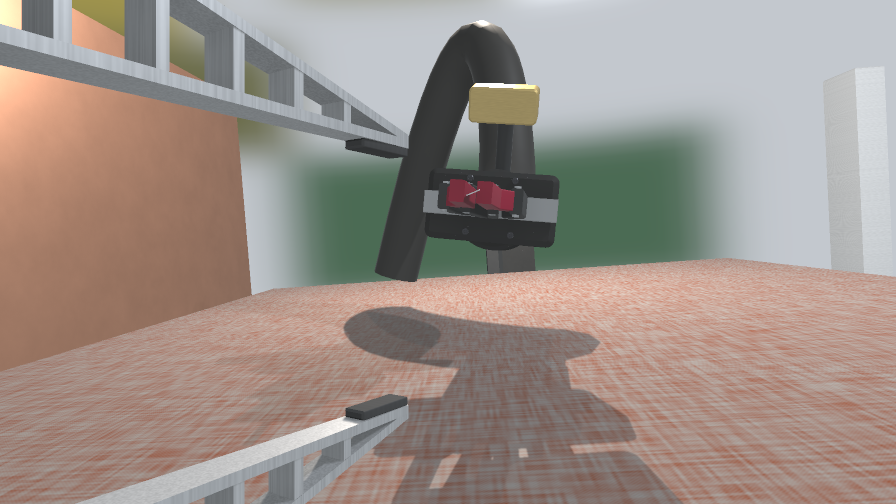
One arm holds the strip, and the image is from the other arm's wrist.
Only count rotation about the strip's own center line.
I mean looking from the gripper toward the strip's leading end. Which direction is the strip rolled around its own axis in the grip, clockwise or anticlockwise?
Clockwise
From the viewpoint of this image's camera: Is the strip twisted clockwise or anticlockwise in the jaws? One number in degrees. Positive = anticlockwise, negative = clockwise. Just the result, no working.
27
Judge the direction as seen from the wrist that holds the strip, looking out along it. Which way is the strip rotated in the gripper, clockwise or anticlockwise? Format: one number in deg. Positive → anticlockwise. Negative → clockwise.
-27
